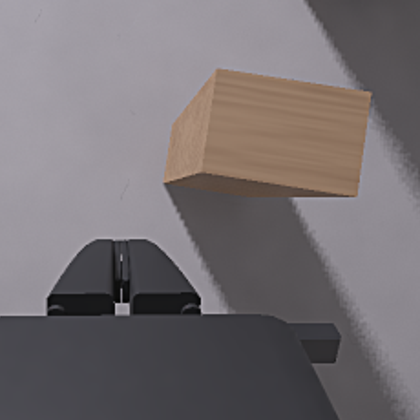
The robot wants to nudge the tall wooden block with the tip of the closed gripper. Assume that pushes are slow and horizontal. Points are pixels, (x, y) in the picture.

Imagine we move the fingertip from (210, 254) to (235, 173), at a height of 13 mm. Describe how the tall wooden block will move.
It slides, and turns counterclockwise by about 15° (seen from above).
